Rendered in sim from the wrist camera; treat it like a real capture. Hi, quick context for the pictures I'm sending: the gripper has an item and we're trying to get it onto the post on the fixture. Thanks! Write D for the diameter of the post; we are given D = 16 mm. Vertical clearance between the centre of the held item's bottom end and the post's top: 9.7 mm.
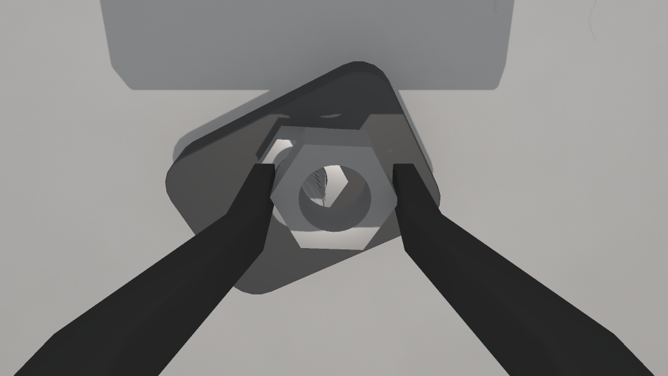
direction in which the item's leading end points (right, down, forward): [-0.03, -0.38, 0.92]
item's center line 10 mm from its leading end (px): (334, 193)
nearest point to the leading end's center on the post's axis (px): (294, 221)
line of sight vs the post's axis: 27°
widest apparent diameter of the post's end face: 52 px
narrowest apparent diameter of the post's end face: 46 px
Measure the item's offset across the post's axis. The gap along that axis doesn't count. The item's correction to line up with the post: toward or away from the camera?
Away
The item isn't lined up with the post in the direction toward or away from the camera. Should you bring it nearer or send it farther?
Farther
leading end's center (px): (333, 177)
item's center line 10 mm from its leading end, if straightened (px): (333, 194)
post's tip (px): (296, 205)
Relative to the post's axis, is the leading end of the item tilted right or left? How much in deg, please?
1° left
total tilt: 3°
